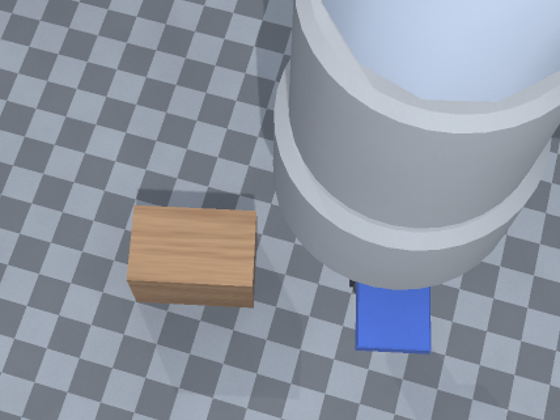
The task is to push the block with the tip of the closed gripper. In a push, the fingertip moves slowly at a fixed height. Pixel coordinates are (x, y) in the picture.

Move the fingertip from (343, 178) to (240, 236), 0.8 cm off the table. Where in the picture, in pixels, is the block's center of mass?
(195, 257)

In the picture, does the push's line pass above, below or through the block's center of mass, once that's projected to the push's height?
Through it

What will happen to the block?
It slides along with almost no turn.
